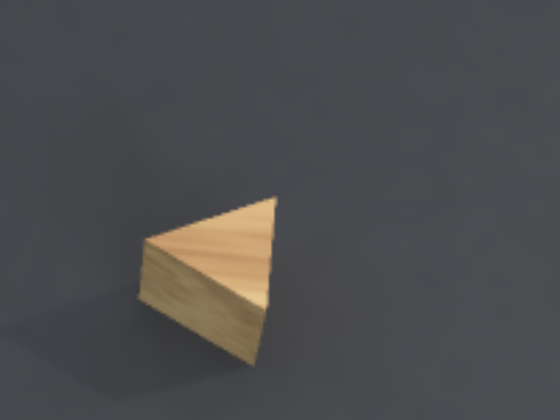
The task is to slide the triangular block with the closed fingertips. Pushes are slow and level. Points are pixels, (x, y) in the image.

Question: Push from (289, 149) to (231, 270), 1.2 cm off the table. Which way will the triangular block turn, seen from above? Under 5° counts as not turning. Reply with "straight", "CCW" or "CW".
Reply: CW
